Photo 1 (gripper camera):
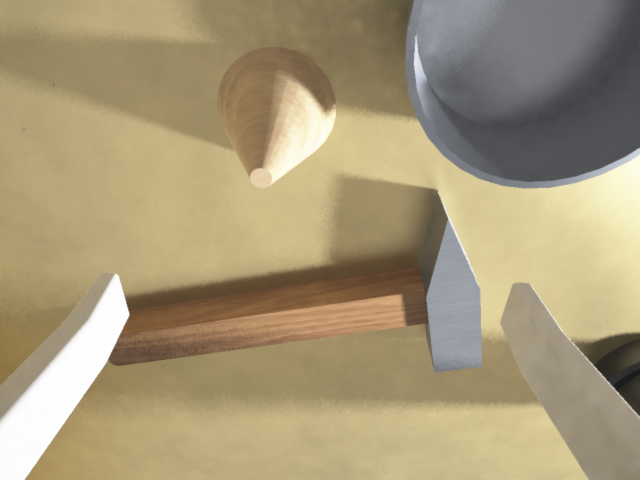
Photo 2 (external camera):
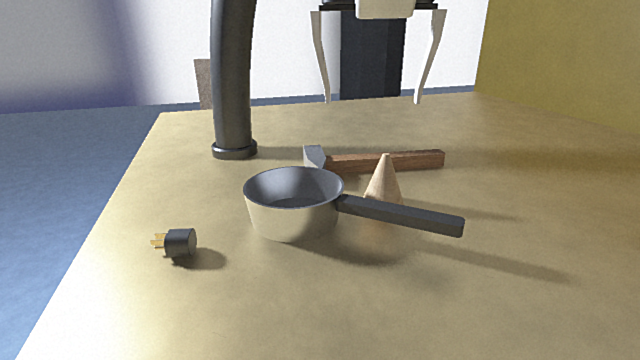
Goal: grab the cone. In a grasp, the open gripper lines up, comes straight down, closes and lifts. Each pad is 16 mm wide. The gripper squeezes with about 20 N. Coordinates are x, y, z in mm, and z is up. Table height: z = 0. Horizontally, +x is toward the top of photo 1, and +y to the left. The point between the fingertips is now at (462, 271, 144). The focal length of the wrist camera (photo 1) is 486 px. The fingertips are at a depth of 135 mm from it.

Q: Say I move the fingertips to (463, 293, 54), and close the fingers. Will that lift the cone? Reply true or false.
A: true
